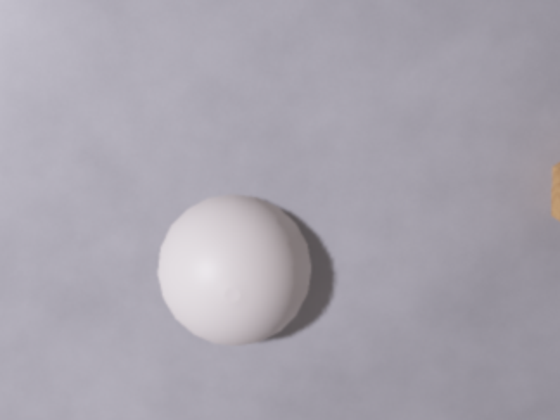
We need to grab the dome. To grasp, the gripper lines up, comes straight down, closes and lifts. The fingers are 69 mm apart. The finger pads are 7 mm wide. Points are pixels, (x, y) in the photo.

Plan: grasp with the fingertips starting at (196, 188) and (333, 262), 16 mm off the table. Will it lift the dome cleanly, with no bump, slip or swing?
No
